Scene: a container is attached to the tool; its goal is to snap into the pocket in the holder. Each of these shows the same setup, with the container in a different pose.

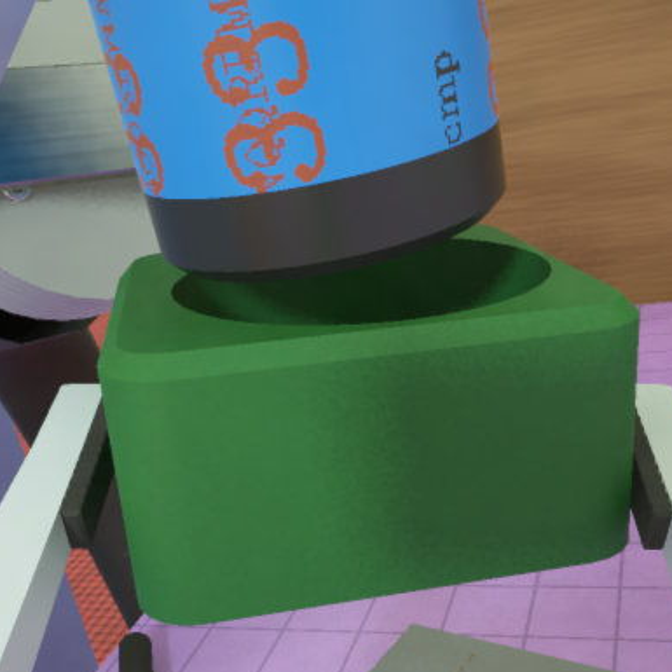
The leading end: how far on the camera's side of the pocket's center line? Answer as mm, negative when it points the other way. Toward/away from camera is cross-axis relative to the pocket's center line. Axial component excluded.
2.7
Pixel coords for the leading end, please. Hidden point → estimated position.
(335, 227)
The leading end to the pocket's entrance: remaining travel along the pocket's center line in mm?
6.8 mm

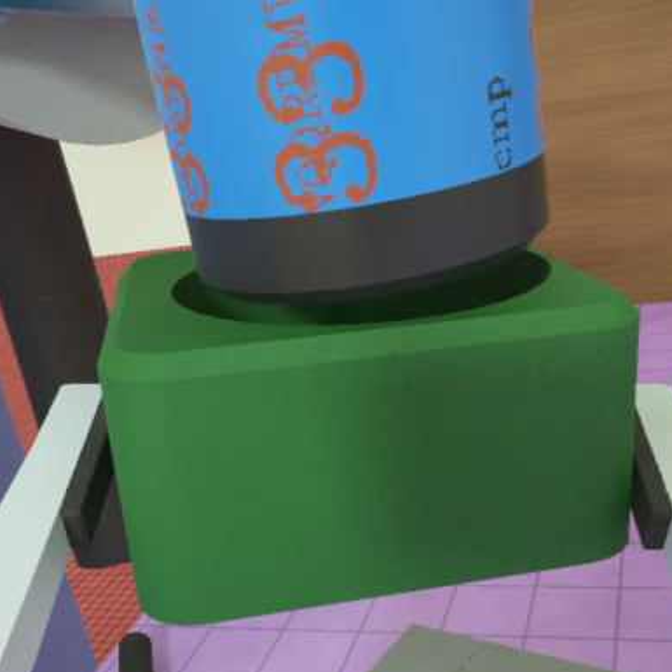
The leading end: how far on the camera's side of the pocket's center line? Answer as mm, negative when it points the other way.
5.2
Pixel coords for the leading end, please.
(374, 254)
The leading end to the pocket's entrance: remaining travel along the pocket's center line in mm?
3.5 mm

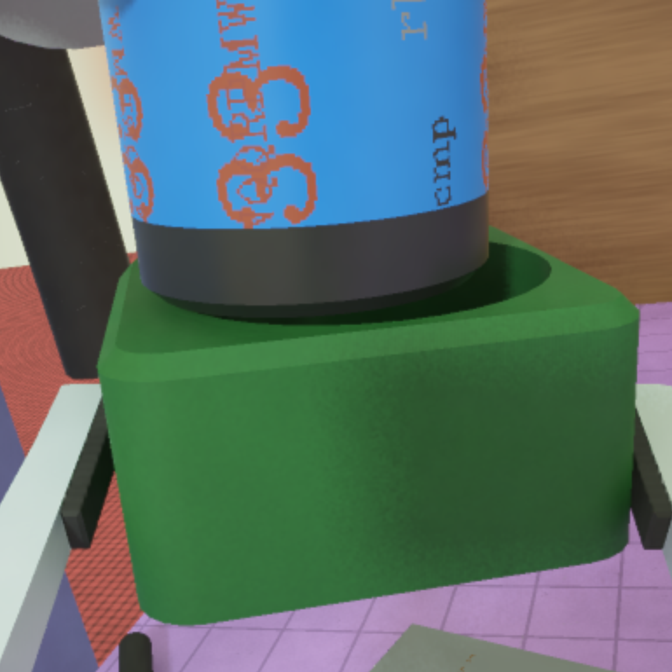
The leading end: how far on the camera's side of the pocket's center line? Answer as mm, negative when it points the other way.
3.6
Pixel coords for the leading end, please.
(316, 275)
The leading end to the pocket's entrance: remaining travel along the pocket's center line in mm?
0.9 mm

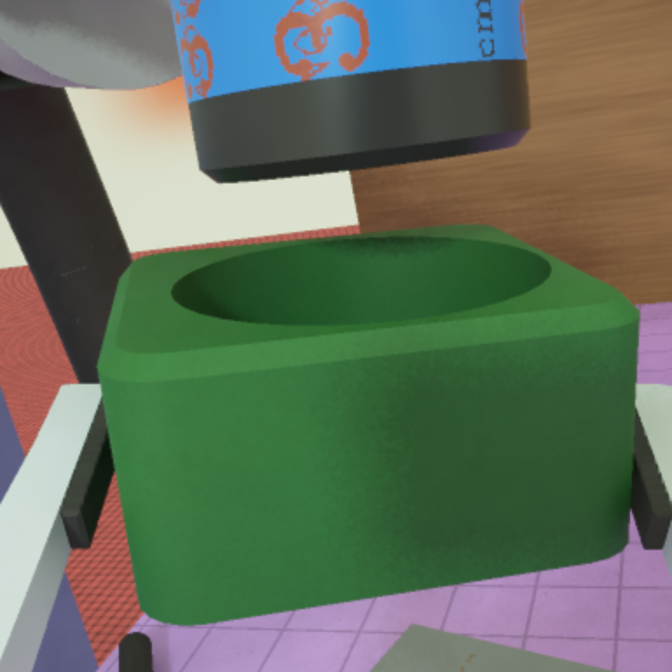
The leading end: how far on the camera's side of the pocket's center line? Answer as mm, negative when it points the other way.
-6.6
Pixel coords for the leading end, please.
(366, 163)
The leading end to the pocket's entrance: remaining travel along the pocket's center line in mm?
13.6 mm
